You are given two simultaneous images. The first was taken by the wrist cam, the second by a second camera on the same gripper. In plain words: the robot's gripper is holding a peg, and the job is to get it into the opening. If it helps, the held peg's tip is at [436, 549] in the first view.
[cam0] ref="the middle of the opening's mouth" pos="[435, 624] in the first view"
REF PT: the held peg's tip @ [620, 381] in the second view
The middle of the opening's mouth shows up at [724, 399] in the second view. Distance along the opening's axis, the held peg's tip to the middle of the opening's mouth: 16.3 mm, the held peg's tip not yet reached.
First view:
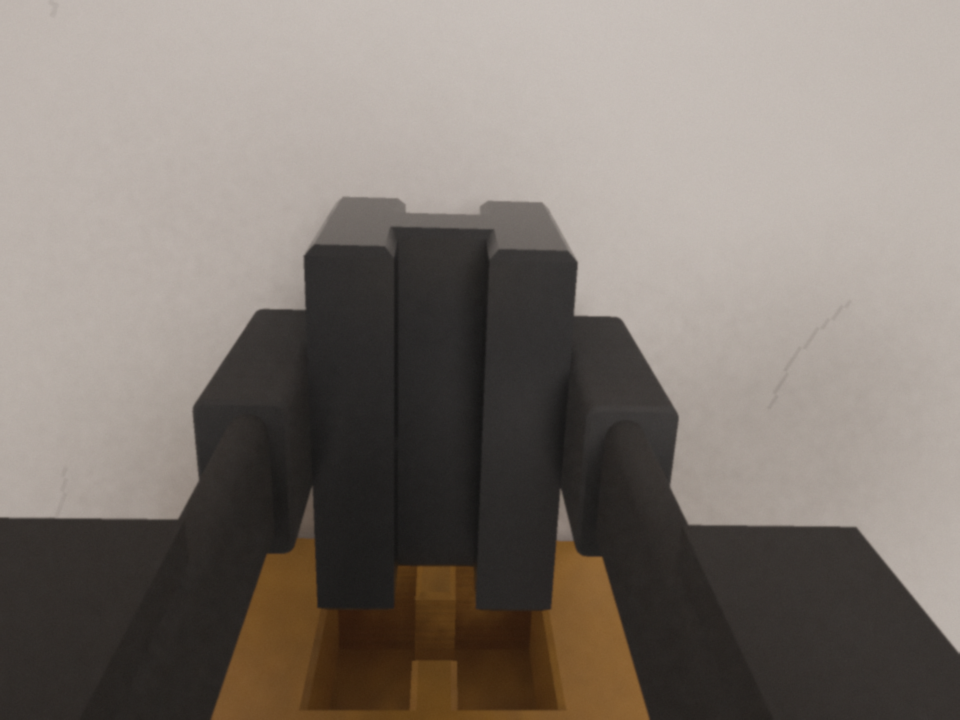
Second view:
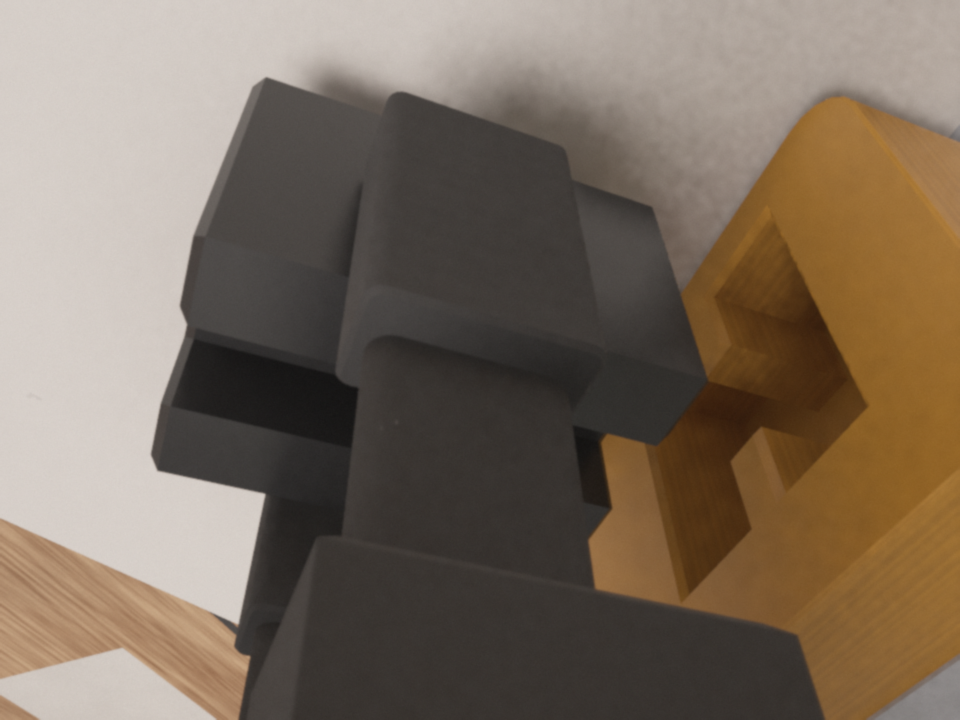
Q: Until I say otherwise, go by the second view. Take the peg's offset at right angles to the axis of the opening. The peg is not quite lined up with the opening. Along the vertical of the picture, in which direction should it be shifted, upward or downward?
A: Upward

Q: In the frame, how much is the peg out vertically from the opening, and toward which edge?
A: 1 mm, toward the bottom edge

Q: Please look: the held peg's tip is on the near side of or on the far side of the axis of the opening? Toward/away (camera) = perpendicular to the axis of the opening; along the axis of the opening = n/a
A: near side

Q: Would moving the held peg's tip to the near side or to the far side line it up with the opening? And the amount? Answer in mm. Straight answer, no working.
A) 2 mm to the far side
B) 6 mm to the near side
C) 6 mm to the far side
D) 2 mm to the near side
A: A
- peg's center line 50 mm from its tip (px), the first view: [442, 244]
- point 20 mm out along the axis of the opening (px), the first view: [437, 522]
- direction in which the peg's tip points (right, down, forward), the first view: [-0.03, 0.93, 0.36]
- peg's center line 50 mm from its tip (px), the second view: [232, 275]
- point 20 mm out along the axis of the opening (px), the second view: [592, 363]
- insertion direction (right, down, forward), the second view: [0.93, 0.25, 0.26]
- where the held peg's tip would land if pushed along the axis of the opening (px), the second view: [728, 411]
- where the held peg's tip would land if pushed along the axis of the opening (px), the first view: [434, 632]
